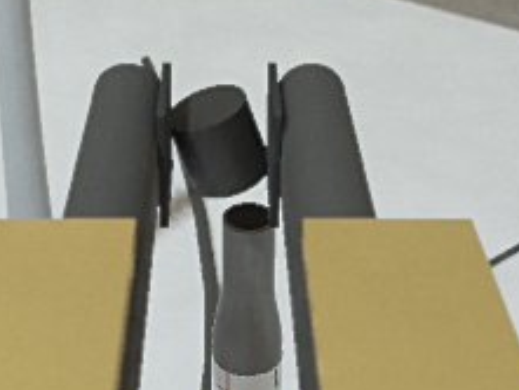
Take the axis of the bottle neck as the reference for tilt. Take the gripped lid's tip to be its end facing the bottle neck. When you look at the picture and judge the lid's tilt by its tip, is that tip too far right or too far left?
The tip is too far right.

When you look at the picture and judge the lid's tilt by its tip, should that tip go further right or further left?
The tip should go further left.

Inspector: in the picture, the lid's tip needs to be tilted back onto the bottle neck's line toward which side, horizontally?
Left

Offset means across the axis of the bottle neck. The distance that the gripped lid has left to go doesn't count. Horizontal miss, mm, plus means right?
-3 mm

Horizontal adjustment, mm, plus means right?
3 mm

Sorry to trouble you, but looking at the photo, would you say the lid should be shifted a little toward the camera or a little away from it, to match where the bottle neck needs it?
away

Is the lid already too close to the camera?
Yes

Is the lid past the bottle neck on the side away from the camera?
No
